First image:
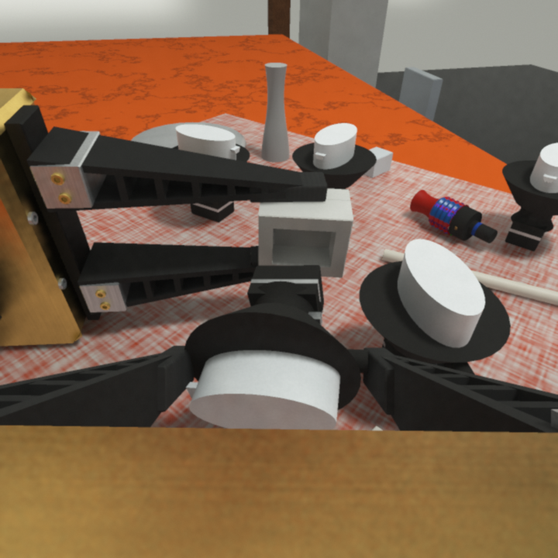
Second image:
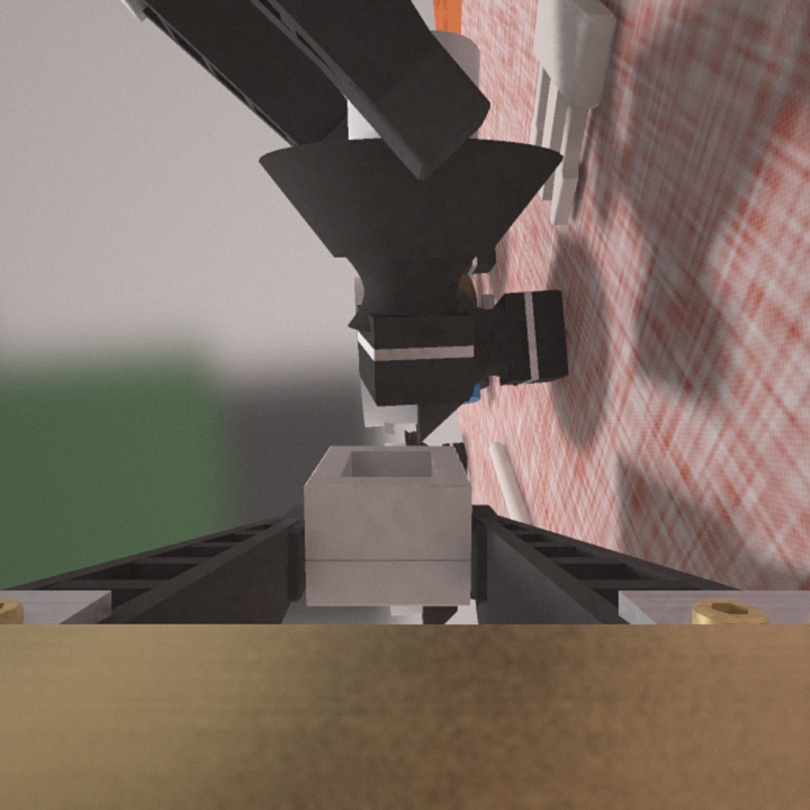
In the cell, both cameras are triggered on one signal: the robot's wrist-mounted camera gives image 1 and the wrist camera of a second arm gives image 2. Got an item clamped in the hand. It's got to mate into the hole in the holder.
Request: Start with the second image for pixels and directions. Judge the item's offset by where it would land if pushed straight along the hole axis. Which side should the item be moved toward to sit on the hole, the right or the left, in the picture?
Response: left

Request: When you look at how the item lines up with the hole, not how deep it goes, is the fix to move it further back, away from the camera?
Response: Yes

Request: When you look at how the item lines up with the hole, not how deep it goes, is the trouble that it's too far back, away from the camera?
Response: No

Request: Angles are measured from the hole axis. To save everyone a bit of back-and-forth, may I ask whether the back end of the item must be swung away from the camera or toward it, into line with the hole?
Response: Away
